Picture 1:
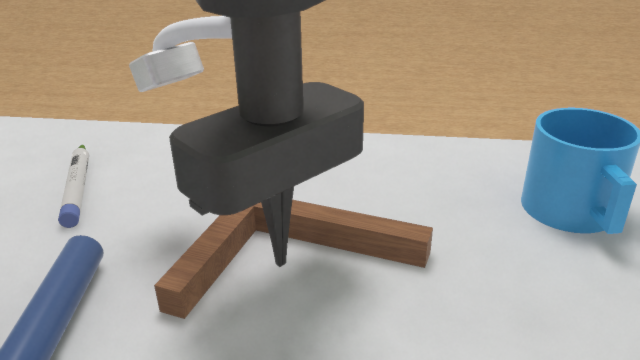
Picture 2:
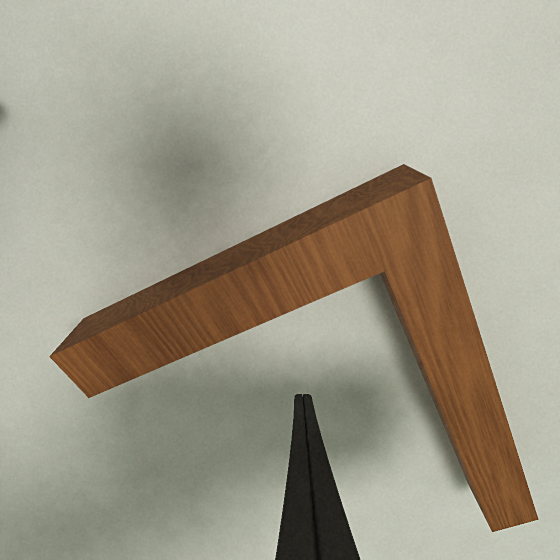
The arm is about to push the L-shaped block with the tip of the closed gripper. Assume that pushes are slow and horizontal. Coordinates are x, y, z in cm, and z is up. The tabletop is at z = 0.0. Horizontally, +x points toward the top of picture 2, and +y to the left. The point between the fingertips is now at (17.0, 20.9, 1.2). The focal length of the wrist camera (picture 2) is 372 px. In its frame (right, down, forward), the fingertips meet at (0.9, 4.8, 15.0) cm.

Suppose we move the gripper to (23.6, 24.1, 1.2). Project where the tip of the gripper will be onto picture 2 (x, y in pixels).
(210, 243)

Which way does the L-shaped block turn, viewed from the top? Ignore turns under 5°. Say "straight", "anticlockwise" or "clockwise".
clockwise

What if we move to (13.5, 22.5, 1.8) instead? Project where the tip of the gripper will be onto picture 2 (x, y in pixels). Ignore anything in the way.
(263, 470)

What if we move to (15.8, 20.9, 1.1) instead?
(301, 417)
